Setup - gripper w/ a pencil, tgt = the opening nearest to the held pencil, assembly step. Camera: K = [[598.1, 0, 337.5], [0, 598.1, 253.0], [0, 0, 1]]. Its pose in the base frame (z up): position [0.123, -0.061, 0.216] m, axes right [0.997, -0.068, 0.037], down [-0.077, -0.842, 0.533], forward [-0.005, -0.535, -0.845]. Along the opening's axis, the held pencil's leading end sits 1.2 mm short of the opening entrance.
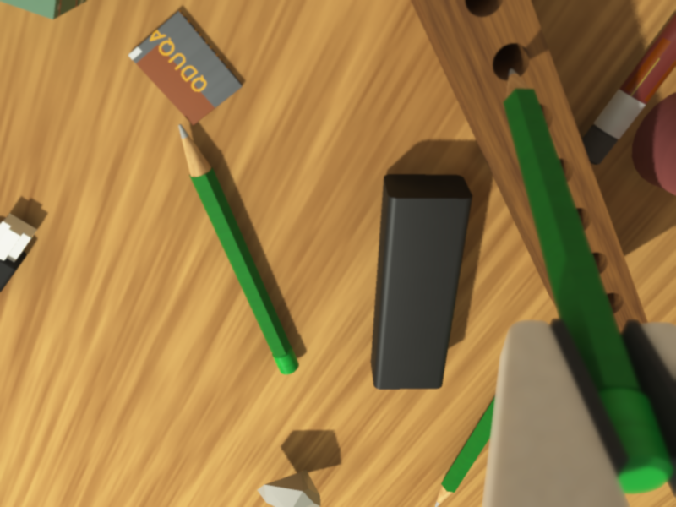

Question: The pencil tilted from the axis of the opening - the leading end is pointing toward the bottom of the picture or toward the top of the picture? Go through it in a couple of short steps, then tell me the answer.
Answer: Leading end at (511, 70)
50 mm back along its center line: (541, 168)
If it were straight, that would be at (575, 132)
The difference has a component of 38.0 px toward the bottom of the picture
At about 4.24 px/mm, that's 38.0 / 4.24 = 9.0 mm
Its rear end leans asin(9.0 / 50) = 10° that way, so its leading end points toward the top of the picture
So: Up

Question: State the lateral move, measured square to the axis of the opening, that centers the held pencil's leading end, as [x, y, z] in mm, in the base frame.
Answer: [0.0, 2.1, 0.0]

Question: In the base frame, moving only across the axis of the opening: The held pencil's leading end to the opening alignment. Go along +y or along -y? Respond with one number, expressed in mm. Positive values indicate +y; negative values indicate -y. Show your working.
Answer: Move right ≈ -0.1 mm, along [1.00, -0.07, 0.00]
Move toward the bottom of the picture ≈ -2.1 mm, along [-0.07, -1.00, 0.00]
y: -0.1 × -0.07 + -2.1 × -1.0 = 2.1 mm
So: 2.1

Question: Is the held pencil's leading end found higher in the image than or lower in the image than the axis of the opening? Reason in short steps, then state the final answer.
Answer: Leading end at (511, 70), opening at (511, 62)
Gap along the axis ≈ 1.2 mm
Pushed straight in, it lands at (510, 69)
Its miss has a component of 7.2 px toward the bottom of the picture
Scale that way ≈ 3.5 px/mm
Offset = 7.2 / 3.5 = 2.1 mm
So: Lower

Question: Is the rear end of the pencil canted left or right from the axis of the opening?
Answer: Left

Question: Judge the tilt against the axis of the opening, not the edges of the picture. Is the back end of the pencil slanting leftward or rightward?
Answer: It slants leftward.
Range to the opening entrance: 19.0 cm
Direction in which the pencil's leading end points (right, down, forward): [0.08, -0.67, 0.73]
